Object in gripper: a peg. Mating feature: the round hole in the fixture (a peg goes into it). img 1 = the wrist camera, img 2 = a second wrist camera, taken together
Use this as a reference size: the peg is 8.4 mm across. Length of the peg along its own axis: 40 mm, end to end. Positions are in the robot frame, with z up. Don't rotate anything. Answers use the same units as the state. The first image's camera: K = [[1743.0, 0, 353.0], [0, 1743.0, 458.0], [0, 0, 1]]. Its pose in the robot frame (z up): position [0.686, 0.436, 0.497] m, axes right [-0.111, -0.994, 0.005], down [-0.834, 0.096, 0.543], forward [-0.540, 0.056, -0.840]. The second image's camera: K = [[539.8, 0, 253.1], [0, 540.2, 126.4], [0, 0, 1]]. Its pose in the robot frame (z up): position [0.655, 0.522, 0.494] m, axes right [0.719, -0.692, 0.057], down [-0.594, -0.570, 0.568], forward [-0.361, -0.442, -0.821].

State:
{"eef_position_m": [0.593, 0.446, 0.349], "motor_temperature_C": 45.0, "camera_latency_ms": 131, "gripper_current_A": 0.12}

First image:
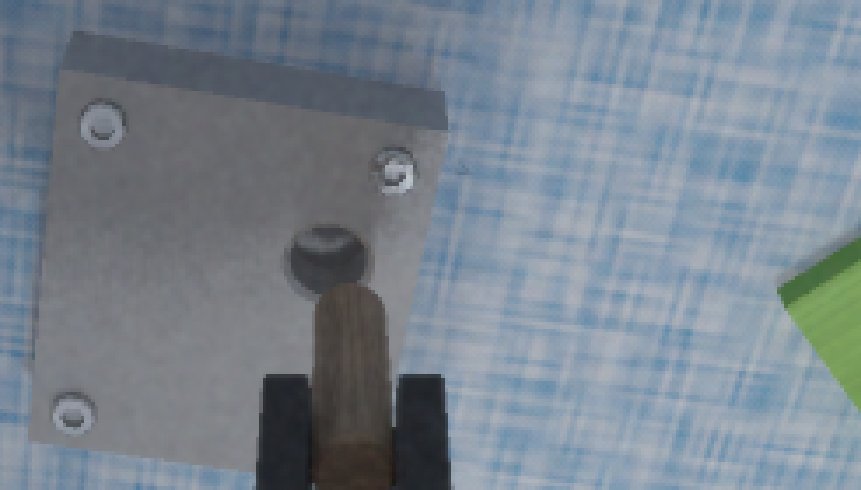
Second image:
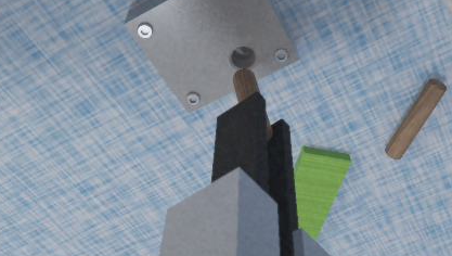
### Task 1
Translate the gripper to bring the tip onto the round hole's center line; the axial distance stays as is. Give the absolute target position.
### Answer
[0.596, 0.448, 0.349]
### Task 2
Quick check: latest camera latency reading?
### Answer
131 ms
